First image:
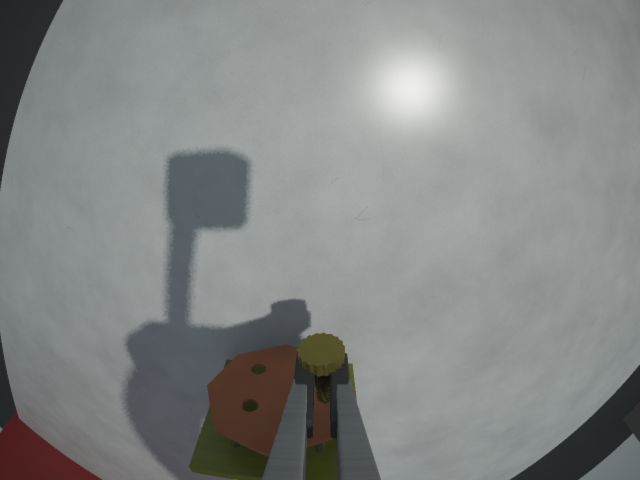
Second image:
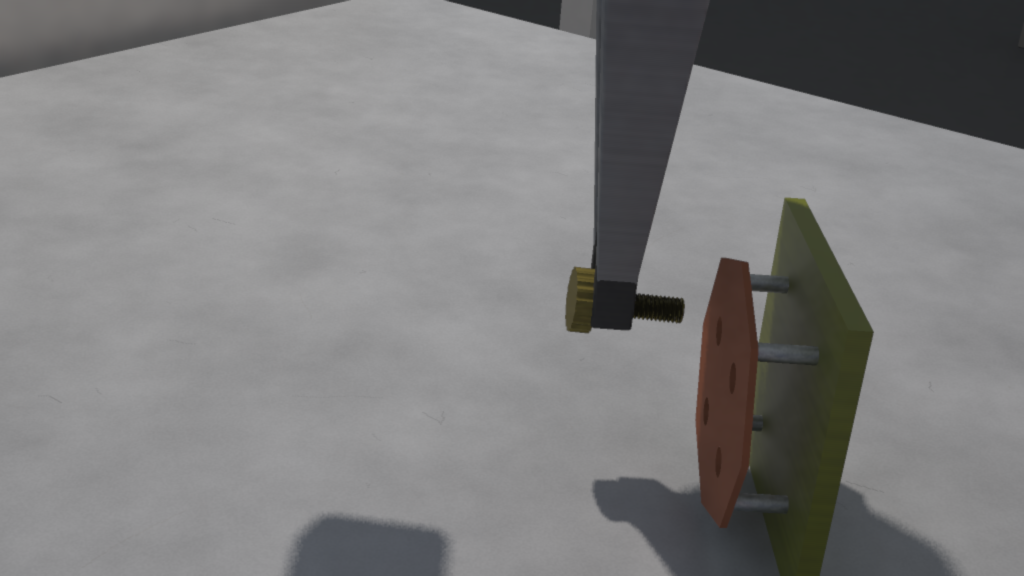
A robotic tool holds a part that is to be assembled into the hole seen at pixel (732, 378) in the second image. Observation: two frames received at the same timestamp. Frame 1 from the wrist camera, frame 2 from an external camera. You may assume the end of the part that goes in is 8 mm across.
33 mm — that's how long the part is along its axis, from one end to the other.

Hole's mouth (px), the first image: [250, 405]
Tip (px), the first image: [325, 397]
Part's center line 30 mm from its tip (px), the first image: [321, 354]
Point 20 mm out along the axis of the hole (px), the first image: [243, 378]
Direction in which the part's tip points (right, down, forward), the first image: [0.07, 0.91, 0.41]
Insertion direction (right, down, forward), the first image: [0.00, 0.94, 0.35]
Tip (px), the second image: [681, 310]
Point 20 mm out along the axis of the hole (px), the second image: [659, 373]
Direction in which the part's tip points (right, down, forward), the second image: [0.99, 0.11, 0.11]
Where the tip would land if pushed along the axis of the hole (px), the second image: [714, 313]
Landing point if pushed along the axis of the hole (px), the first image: [325, 409]

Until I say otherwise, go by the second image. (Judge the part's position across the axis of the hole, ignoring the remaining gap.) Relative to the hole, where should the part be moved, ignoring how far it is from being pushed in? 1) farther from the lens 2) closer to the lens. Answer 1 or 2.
2

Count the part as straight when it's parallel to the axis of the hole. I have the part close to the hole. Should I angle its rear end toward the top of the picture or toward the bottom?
Bottom

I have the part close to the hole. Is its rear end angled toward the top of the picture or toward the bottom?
Top

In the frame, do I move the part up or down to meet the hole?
down

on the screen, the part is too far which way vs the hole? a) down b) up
b

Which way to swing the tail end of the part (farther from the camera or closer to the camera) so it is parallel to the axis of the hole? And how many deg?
Farther, 5 degrees

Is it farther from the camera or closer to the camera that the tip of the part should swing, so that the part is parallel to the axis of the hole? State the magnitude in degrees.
Closer, 5 degrees

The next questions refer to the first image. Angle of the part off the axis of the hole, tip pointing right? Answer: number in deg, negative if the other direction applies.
4

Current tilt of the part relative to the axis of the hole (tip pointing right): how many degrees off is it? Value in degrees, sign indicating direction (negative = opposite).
4
